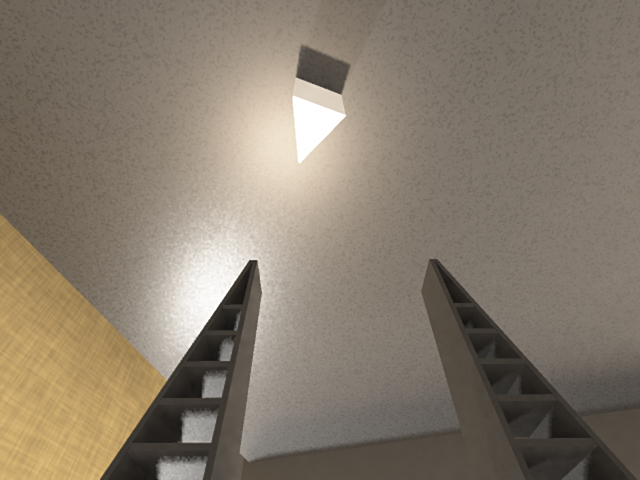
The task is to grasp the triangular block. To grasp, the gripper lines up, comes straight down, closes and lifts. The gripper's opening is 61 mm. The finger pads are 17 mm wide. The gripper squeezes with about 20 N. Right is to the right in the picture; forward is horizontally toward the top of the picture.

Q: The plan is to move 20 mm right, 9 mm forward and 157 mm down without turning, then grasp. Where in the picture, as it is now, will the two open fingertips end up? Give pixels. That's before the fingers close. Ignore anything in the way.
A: (313, 110) and (401, 110)

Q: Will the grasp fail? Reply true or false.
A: true
